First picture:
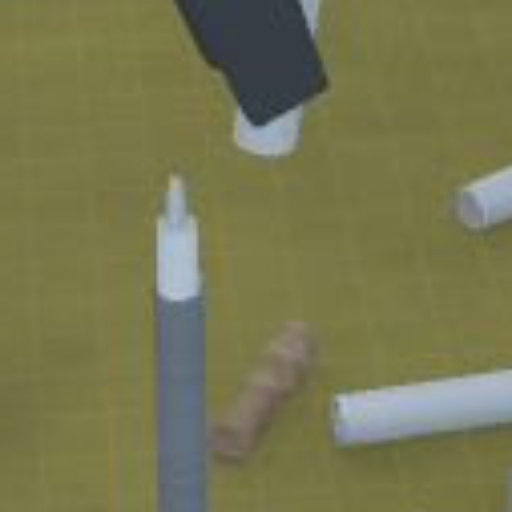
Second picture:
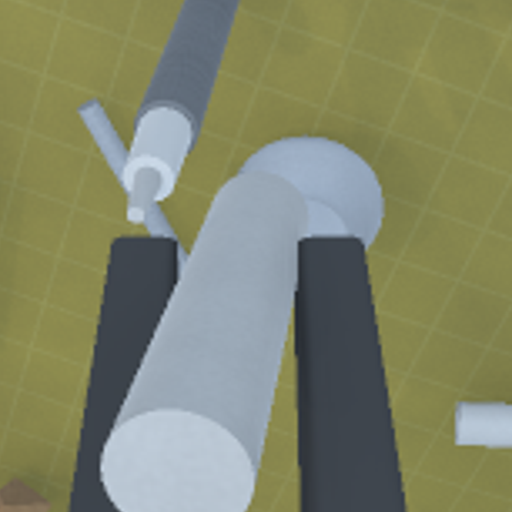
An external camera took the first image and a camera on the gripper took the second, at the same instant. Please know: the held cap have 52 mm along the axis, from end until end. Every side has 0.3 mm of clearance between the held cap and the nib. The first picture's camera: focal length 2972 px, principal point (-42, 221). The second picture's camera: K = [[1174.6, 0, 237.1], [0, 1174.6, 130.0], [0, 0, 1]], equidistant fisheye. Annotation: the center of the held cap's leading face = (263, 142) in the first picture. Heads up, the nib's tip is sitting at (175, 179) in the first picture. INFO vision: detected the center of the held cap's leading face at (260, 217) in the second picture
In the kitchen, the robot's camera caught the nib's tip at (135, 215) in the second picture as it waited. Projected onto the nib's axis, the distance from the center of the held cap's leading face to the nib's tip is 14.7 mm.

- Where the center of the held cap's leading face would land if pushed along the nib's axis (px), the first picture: (263, 214)
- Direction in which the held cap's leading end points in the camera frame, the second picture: [0.13, -0.28, 0.95]
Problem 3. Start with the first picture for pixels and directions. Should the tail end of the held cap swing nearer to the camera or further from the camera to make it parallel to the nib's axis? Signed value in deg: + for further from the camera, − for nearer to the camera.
-5
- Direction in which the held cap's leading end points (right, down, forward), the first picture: [-0.10, 0.88, 0.47]
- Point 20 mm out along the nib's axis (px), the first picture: (173, 81)
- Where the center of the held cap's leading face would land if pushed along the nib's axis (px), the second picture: (271, 154)
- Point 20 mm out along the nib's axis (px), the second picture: (103, 305)
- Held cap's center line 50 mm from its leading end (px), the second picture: (182, 460)
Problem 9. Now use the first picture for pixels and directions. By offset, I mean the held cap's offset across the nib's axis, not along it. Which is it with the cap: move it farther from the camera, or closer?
Move it farther from the camera, 11.9 mm.
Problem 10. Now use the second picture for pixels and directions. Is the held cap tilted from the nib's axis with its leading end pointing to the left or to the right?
Right
